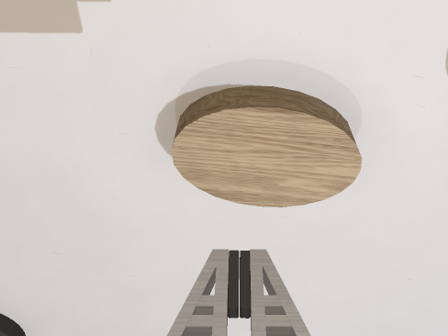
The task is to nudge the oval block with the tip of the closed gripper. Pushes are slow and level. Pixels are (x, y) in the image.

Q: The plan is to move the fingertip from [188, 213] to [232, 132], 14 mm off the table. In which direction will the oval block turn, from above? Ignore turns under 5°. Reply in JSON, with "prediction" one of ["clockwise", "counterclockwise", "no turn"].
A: {"prediction": "clockwise"}
